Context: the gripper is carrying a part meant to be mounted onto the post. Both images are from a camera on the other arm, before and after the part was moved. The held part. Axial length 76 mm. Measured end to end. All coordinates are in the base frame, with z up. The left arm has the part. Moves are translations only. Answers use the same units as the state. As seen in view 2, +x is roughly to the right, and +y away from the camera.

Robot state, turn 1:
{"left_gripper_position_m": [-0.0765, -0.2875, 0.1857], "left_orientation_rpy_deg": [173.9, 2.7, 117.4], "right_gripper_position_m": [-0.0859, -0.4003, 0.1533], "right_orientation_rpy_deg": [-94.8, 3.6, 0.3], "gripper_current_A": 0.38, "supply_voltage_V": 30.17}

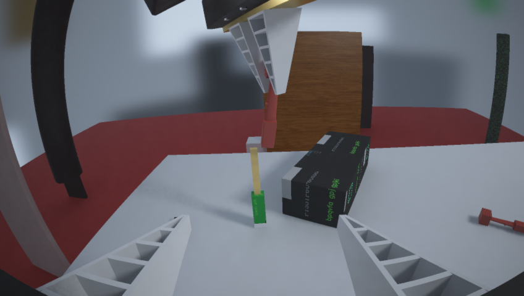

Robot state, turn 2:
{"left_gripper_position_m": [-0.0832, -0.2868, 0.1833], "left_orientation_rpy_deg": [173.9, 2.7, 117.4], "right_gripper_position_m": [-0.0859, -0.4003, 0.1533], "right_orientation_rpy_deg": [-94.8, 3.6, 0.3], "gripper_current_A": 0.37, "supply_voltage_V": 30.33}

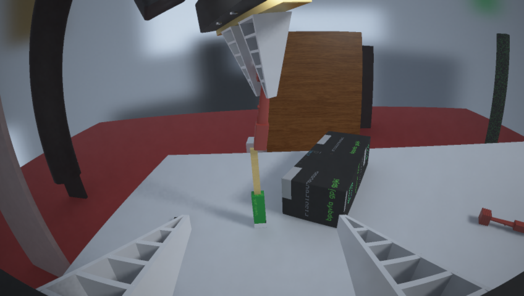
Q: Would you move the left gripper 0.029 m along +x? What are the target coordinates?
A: [-0.0542, -0.2868, 0.1833]

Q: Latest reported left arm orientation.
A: [173.9, 2.7, 117.4]
